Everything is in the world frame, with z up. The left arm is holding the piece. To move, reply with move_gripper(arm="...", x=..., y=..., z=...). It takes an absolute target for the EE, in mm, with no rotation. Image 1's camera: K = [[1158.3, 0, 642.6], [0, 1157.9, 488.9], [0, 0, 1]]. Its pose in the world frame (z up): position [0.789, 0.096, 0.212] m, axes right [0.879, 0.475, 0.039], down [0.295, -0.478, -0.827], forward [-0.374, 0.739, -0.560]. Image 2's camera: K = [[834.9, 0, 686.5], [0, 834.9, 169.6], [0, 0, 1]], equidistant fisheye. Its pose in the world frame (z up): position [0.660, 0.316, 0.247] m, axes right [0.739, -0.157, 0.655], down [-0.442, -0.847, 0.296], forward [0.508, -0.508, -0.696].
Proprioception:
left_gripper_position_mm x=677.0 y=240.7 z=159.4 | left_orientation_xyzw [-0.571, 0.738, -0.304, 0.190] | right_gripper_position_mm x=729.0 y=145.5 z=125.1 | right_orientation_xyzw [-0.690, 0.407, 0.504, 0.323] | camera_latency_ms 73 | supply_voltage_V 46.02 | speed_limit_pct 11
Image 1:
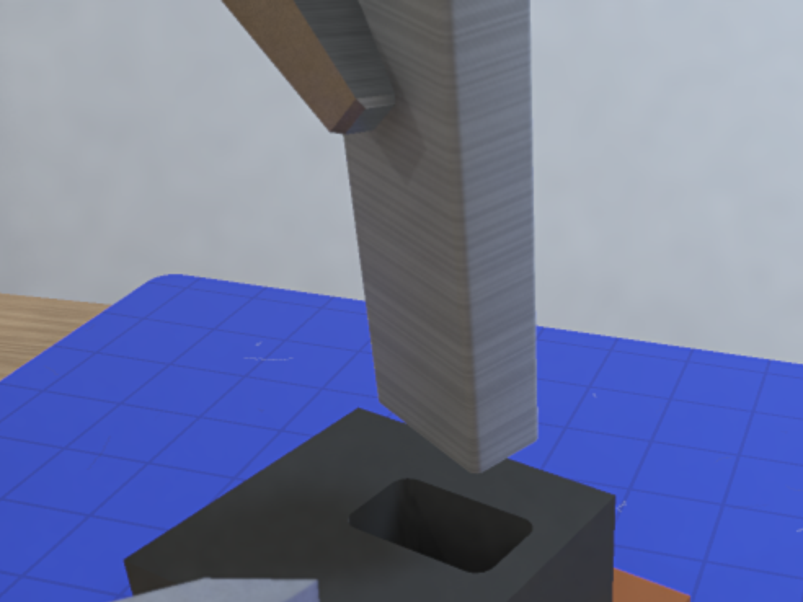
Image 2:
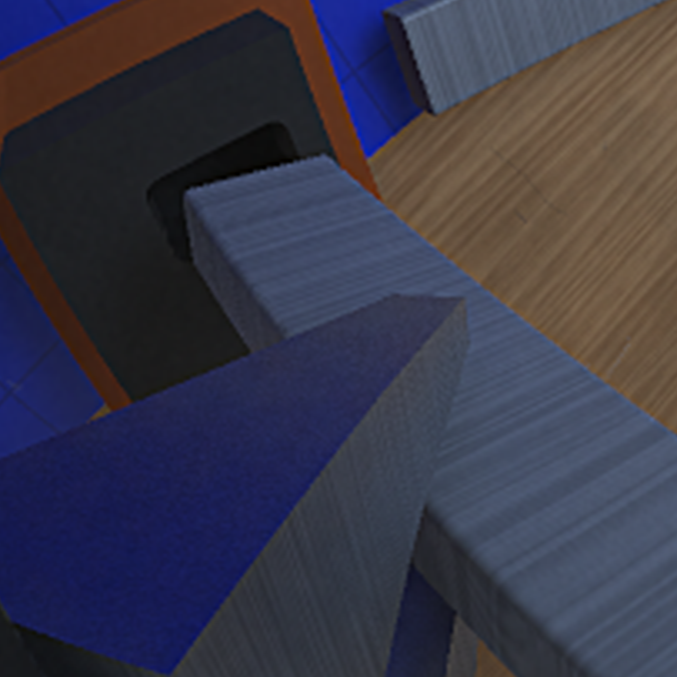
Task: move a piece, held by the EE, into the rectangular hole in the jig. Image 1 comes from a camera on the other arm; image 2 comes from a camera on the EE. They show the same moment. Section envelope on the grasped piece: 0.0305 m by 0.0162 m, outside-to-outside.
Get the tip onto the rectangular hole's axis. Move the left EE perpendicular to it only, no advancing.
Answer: move_gripper(arm="left", x=673.8, y=237.4, z=159.4)
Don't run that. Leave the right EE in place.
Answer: move_gripper(arm="right", x=729.0, y=145.5, z=125.1)
